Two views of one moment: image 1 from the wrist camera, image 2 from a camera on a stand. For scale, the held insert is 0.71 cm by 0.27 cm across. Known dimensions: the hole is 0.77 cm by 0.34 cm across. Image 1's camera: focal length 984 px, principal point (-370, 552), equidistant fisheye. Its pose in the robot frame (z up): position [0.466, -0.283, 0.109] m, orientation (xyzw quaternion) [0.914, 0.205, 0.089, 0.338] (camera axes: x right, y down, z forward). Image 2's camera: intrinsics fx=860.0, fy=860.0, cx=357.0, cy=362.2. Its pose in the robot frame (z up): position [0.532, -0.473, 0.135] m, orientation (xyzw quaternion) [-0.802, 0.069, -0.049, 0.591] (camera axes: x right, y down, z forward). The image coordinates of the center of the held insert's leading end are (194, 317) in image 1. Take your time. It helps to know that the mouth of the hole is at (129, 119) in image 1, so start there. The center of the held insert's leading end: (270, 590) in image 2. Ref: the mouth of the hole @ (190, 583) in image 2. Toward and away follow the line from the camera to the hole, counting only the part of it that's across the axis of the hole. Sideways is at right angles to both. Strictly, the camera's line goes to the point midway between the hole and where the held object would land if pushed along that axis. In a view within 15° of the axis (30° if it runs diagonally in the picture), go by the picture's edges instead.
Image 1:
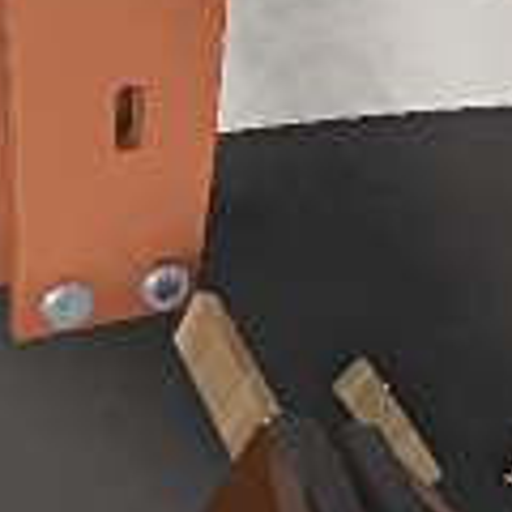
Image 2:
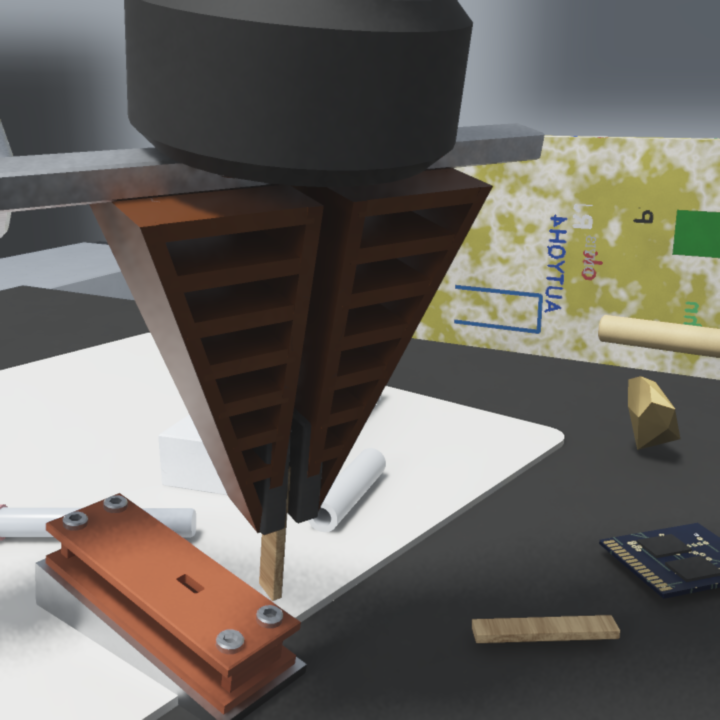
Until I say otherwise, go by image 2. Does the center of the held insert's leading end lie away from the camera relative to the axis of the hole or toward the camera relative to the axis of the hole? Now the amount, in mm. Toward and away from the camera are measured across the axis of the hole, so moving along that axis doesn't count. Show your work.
Image 2: leading end at (270, 590), hole at (190, 583)
Image 1: leading end at (194, 317), hole at (129, 119)
Let g be the gap along the axis, d the offset away from image 2's camera, and s the offset to the right in image 2
s ≈ 19.4 mm
In image 2 it looks -0.9 mm out along the axis: 0.78 g + 0.63 d - 0.03 s = -0.9
In image 1 it looks 9.7 mm across the axis (down is positive): -1.0 d - 0.04 s = 9.7
Solving: g = 8.1 mm, d = -10.5 mm
=> 10.5 mm toward
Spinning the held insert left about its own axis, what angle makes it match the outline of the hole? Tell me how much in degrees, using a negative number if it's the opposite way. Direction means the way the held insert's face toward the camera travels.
-16
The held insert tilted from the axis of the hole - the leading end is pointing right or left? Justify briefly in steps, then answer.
Leading end at (270, 590)
10 mm back along its center line: (272, 557)
If it were straight, that would be at (274, 556)
The difference has a component of 2.2 px left
At about 4.3 px/mm, that's 2.2 / 4.3 = 0.5 mm
Its rear end leans asin(0.5 / 10) = 3° that way, so its leading end points right
=> right
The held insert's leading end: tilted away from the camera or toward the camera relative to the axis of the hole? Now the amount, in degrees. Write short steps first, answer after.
Leading end at (270, 590)
10 mm back along its center line: (272, 557)
If it were straight, that would be at (274, 556)
The difference has a component of 1.9 px toward the camera
At about 2.65 px/mm, that's 1.9 / 2.65 = 0.7 mm
Its rear end leans asin(0.7 / 10) = 4° that way, so its leading end points away from the camera
=> 4° away
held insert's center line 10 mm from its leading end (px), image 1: (228, 380)
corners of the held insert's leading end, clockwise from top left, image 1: (196, 291), (216, 294), (192, 342), (172, 340)
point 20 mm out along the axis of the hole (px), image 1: (228, 228)
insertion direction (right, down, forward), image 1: [-0.07, -0.78, 0.63]
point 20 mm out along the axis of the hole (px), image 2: (195, 517)
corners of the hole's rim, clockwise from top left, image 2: (175, 578), (185, 573), (205, 588), (195, 594)
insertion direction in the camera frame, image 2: [-0.14, 0.91, 0.40]
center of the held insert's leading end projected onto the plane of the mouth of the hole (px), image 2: (267, 617)
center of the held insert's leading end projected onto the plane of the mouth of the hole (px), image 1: (162, 273)
